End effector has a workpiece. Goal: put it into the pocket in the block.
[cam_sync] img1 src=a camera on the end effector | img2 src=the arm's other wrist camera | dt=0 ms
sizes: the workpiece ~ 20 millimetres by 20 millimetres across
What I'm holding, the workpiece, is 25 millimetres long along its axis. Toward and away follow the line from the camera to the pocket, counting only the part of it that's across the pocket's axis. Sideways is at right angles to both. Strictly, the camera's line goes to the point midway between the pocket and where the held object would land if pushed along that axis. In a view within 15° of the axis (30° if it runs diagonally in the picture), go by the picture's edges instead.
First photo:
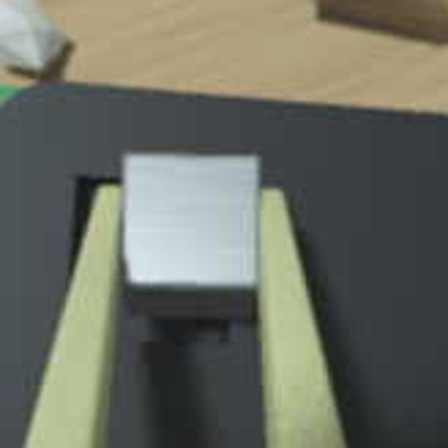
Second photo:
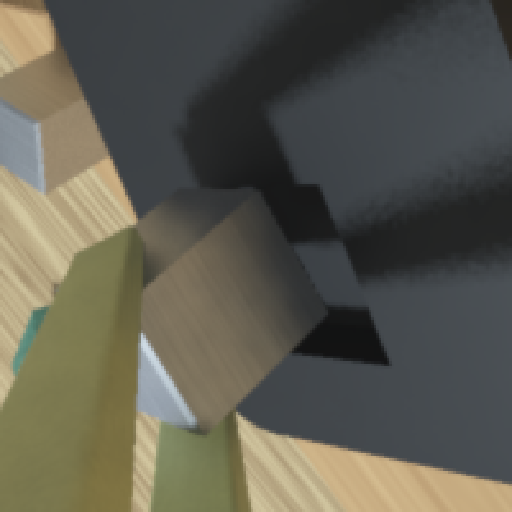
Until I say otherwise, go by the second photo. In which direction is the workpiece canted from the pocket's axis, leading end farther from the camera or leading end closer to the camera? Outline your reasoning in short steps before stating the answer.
Leading end at [254, 244]
20 mm back along its center line: [150, 337]
If it were straight, that would be at [153, 322]
The difference has a component of 13.3 px farther from the camera
At about 3.76 px/mm, that's 13.3 / 3.76 = 3.5 mm
Its rear end leans asin(3.5 / 20) = 10° that way, so its leading end points closer to the camera
Answer: closer
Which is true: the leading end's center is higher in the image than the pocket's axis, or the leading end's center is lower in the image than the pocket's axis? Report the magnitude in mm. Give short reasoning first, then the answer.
Leading end at [254, 244], pocket at [284, 273]
Gap along the axis ≈ 2.6 mm
Pushed straight in, it lands at [266, 235]
Its miss has a component of 40.9 px up in the image
Scale that way ≈ 7.18 px/mm
Offset = 40.9 / 7.18 = 5.7 mm
Answer: higher, 5.7 mm
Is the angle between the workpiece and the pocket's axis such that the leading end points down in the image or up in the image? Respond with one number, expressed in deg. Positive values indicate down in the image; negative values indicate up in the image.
-4
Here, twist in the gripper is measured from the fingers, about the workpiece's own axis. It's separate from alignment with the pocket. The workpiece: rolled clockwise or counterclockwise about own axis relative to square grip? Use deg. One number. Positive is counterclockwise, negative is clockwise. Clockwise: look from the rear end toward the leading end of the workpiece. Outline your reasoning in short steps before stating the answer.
Across its leading end, its midline runs from [222, 190] to [284, 298]
Square in the fingers, that would run from [222, 190] to [284, 298]
So it's rolled about 0°
Answer: 0
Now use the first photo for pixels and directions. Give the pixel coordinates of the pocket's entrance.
[151, 260]
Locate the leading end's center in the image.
[189, 259]
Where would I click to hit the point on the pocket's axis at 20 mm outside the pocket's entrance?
[164, 248]
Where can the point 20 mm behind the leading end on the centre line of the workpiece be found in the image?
[190, 227]
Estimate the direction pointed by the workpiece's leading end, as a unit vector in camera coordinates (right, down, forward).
[-0.01, 0.45, 0.89]
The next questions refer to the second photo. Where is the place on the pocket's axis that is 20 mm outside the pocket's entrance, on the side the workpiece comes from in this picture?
[187, 352]
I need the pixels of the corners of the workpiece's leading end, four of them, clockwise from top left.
[187, 189], [261, 191], [326, 305], [247, 291]
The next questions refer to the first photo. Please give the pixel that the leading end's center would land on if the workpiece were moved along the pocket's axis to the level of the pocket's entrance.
[187, 260]
